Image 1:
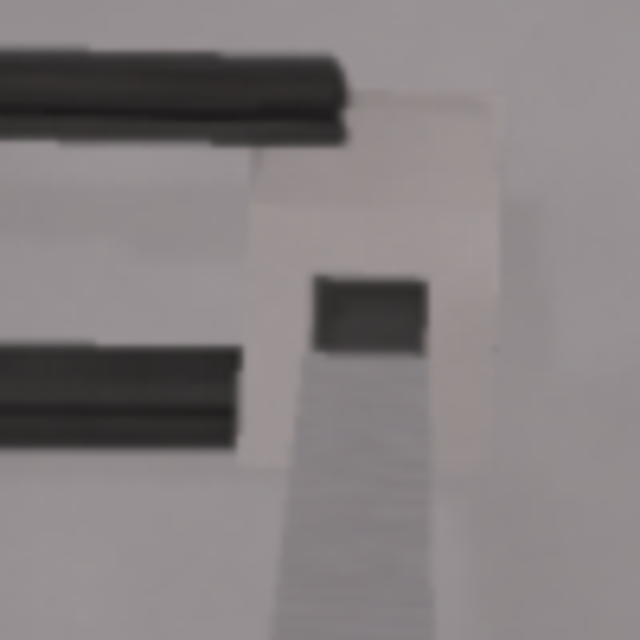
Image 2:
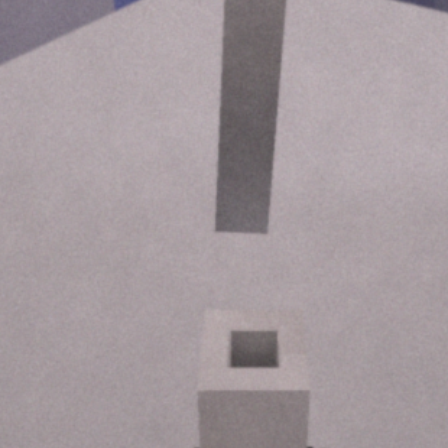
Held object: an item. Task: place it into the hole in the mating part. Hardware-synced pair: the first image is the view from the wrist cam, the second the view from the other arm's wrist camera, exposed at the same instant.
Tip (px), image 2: (241, 217)

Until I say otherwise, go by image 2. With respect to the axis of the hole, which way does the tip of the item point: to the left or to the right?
Left
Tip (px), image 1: (363, 419)
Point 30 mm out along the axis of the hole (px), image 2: (255, 191)
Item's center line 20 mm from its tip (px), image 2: (249, 94)
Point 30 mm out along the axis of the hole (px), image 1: (361, 476)
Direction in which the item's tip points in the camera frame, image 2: [-0.07, 0.91, 0.40]
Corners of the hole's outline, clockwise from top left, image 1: (314, 277), (429, 281), (424, 400), (308, 396)
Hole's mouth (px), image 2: (254, 347)
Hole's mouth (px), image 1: (369, 339)
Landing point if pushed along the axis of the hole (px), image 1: (369, 309)
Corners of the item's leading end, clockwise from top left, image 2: (217, 201), (266, 204), (267, 234), (214, 231)

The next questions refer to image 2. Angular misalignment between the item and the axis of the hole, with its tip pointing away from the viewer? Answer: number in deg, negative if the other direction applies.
0
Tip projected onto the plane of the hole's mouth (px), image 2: (242, 347)
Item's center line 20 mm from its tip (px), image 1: (356, 551)
